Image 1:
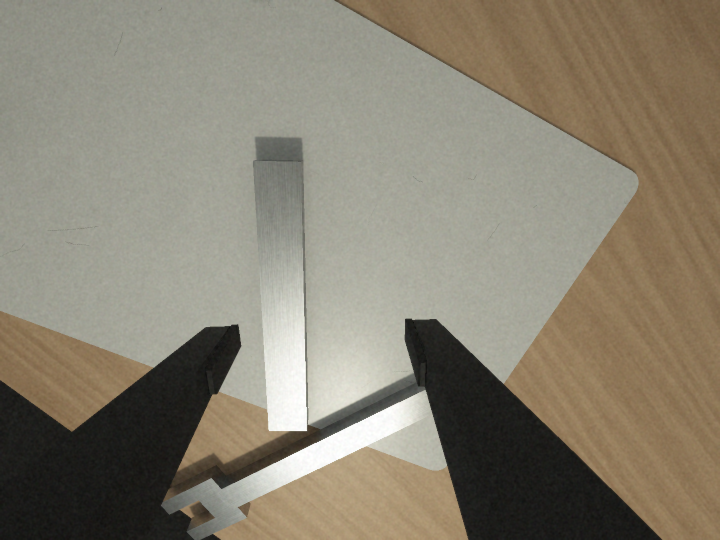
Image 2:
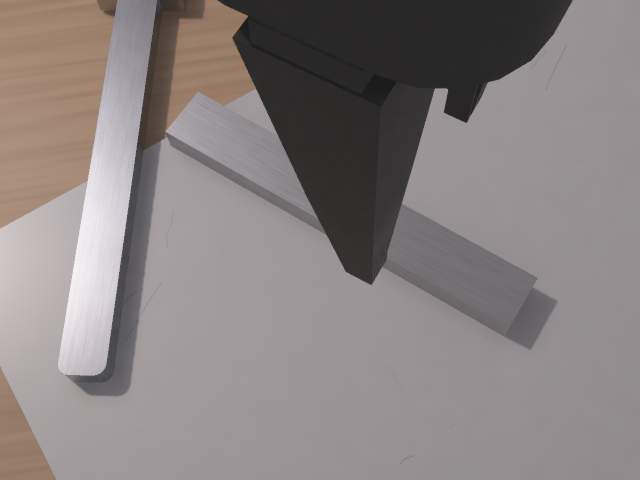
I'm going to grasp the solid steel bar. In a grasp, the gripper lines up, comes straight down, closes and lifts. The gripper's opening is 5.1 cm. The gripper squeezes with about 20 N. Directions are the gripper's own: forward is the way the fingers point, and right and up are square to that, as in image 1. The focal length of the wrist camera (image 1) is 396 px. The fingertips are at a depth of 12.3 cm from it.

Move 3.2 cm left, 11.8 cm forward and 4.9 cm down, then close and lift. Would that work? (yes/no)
yes
